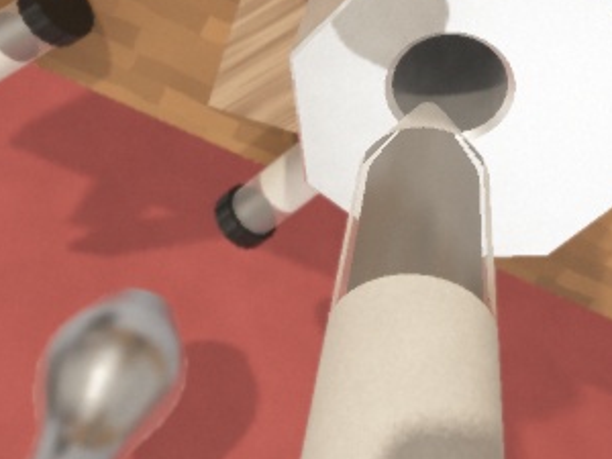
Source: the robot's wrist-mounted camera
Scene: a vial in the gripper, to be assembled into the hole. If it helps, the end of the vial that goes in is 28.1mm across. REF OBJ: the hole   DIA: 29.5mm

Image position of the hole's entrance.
(450, 89)
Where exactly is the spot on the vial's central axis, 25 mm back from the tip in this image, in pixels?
(423, 181)
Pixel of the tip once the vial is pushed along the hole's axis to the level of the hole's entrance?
(428, 92)
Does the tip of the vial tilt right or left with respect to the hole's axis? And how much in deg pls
2° right
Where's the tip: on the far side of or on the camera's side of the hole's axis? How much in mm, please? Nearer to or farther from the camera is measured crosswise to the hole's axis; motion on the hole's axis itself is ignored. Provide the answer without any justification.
0.8 mm to the far side
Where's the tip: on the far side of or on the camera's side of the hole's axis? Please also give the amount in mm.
0.8 mm to the far side
